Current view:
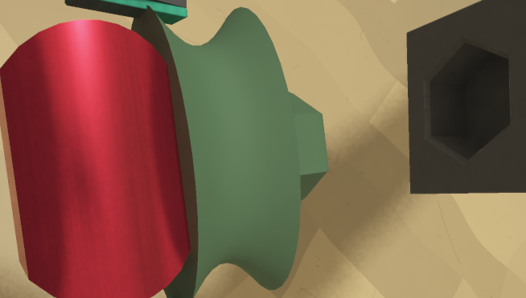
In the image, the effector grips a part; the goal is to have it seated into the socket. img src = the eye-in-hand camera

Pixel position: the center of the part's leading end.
(300, 145)
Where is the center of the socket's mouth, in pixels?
(462, 100)
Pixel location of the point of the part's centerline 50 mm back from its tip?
(55, 172)
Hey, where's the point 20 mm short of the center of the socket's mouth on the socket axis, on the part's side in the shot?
(385, 94)
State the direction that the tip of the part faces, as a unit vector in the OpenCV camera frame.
[0.88, -0.13, 0.46]
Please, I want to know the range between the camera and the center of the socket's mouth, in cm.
12.0 cm
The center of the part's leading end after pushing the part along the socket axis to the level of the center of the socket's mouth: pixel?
(408, 148)
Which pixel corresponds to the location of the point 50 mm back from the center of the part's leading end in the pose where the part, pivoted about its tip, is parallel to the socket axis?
(51, 139)
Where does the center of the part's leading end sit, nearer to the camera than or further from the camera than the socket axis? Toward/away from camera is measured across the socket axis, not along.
further
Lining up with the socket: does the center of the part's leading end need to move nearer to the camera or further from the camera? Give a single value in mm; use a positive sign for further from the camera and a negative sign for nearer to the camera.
-16
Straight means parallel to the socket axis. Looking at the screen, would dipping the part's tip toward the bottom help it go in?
Yes
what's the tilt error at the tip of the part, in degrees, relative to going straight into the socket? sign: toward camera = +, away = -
-4°
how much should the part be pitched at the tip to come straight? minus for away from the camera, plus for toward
+4°
